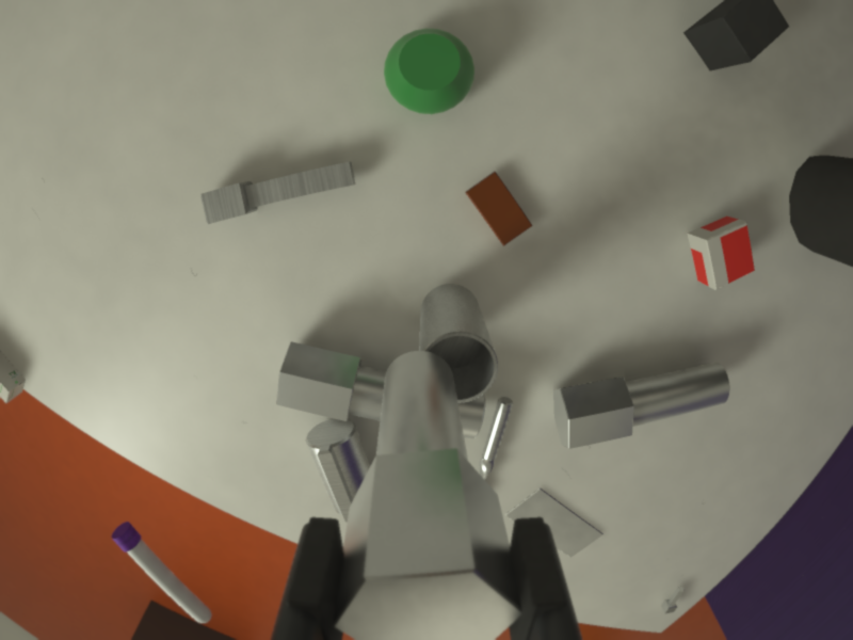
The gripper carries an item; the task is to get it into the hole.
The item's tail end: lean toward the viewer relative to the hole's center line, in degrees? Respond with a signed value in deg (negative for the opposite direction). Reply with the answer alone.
0

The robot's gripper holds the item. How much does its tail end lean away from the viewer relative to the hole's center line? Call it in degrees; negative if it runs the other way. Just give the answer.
0

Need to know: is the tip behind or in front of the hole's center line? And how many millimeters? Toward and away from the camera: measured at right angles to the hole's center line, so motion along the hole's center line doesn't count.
2.9 mm behind

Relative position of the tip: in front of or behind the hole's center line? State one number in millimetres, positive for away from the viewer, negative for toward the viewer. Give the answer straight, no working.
2.9

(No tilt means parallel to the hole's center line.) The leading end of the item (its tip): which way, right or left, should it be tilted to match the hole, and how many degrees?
Right, 2°

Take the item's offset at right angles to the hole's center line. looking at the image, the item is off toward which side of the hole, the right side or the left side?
the left side

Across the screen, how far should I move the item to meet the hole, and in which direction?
14.6 mm to the right

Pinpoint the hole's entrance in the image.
[458, 369]

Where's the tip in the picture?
[419, 380]

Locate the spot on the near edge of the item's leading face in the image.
[417, 352]

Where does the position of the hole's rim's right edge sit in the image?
[494, 366]

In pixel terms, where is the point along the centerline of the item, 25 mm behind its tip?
[420, 417]

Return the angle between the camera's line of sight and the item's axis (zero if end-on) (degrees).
28

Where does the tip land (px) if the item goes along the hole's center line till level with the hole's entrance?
[419, 378]

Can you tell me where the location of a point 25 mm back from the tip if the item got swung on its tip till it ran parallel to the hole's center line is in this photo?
[418, 417]

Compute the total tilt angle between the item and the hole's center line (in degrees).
2
